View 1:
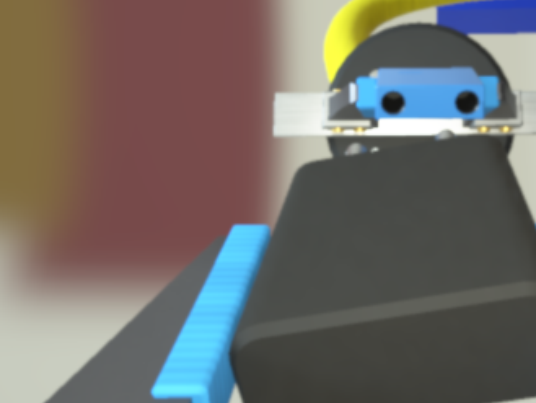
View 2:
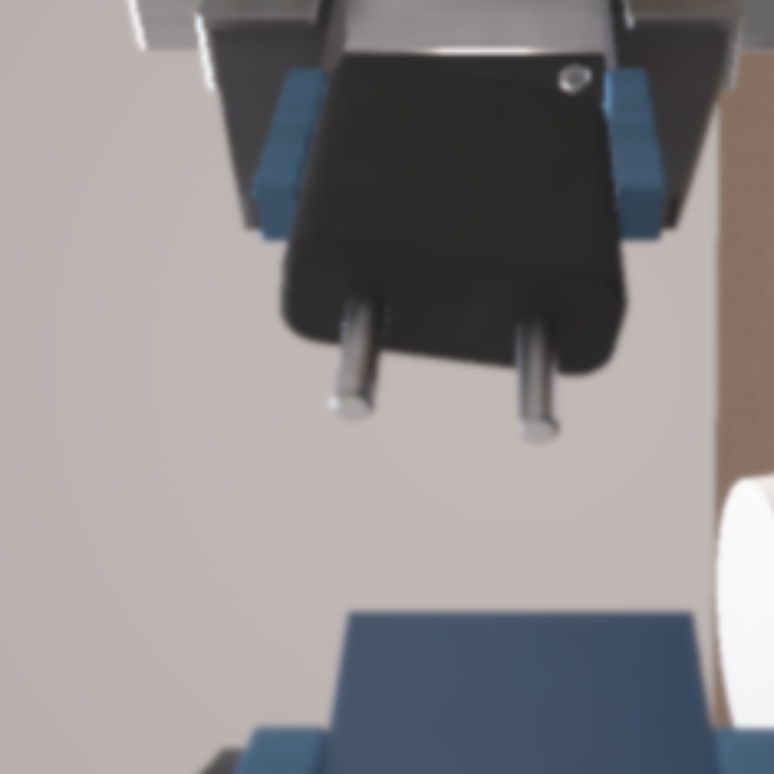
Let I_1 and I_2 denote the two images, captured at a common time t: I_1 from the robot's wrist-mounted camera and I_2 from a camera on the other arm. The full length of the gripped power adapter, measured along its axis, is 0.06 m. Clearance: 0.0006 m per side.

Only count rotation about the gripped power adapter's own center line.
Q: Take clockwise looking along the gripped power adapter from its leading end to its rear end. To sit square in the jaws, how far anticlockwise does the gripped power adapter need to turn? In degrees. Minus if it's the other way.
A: 10.1
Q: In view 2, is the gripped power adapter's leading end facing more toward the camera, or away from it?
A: toward
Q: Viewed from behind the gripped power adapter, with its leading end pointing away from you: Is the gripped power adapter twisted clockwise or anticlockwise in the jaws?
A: anticlockwise
